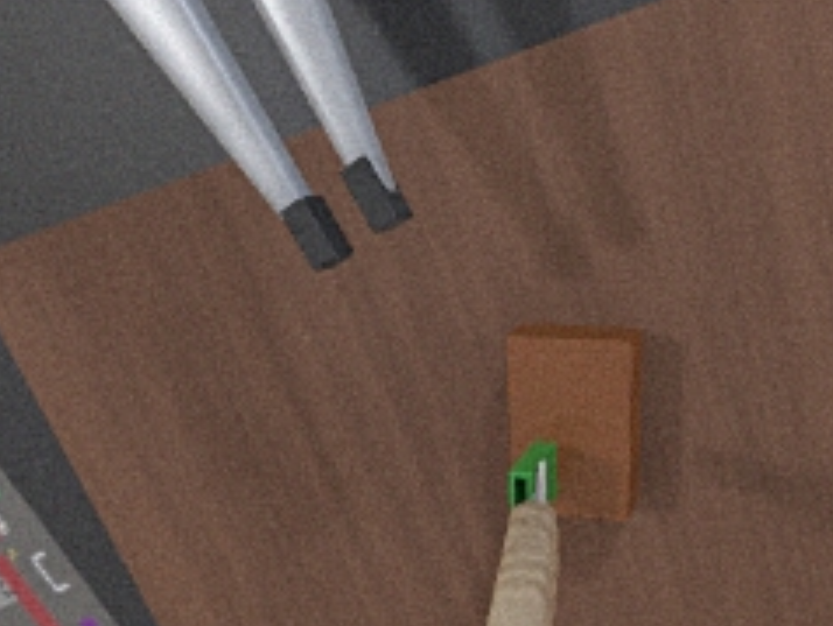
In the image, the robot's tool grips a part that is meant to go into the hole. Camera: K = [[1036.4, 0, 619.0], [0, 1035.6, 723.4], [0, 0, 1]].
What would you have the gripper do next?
Swing the part's back end 11° left, pivoting on its tip. Twist it 3° clockwise, as seen from its back end. Move the part 8.1 mm left and 9.8 mm down in the image. Then slide it straight in.
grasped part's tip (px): (544,472)
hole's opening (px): (521,501)
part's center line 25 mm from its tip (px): (539,505)
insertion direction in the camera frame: [0.17, -0.51, 0.84]
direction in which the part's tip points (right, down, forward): [-0.01, -0.54, 0.84]
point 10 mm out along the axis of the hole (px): (512,513)
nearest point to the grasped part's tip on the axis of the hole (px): (517,505)
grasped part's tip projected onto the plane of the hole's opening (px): (547,468)
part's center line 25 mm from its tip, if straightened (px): (521,502)
